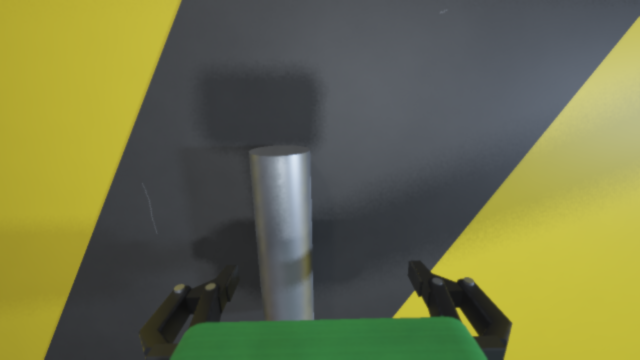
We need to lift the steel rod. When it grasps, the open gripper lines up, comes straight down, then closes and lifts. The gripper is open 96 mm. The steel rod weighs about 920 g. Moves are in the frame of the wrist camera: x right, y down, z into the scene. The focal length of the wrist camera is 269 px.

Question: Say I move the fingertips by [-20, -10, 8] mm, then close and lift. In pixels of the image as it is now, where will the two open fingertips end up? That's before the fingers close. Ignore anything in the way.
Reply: [208, 251] and [369, 247]

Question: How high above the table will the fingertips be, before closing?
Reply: 30 mm

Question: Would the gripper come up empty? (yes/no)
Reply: yes

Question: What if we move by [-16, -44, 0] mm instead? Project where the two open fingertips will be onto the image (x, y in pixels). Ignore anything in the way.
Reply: [211, 195] and [380, 190]

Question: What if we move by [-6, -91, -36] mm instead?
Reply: [200, 91] and [420, 85]

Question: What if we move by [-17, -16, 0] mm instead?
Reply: [208, 244] and [377, 240]

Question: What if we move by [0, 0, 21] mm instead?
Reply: [248, 261] and [397, 257]

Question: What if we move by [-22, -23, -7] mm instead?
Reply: [194, 234] and [371, 229]

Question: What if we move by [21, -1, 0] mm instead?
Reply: [275, 271] and [444, 266]
